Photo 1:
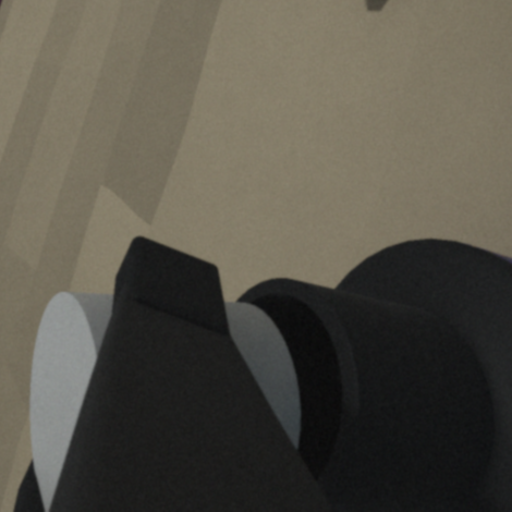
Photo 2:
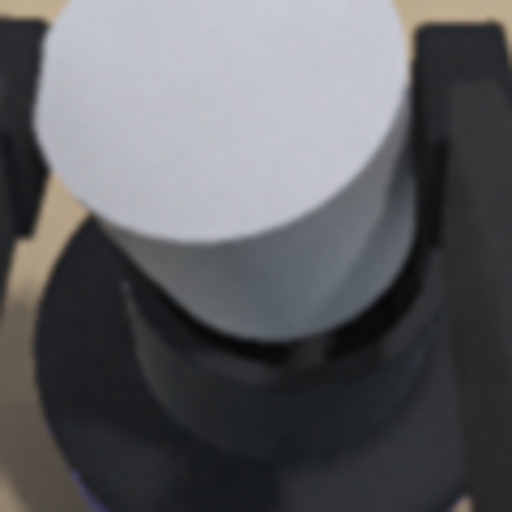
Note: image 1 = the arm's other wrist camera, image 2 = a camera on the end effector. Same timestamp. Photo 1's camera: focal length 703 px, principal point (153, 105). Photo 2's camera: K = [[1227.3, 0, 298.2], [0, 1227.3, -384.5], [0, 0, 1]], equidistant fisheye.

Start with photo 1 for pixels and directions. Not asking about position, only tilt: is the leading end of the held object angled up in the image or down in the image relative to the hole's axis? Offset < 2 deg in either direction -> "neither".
Up
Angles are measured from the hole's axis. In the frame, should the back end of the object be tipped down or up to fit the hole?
up
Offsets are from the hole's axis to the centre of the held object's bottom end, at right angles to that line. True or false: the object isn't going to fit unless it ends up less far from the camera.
True
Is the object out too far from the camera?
Yes
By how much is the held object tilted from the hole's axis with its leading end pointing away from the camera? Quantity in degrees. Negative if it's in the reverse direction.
-7
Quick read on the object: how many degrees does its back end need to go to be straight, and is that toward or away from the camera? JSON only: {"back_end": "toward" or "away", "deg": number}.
{"back_end": "toward", "deg": 7}
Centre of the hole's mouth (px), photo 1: (270, 391)
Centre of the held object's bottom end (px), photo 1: (247, 393)
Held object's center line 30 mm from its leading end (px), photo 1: (73, 408)
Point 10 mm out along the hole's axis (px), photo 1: (222, 385)
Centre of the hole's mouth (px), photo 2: (288, 233)
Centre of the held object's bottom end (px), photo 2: (280, 216)
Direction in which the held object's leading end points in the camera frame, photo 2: [0.17, 0.78, 0.60]
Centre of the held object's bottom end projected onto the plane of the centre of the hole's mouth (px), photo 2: (279, 232)
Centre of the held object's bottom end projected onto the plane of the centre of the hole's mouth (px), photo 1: (266, 395)
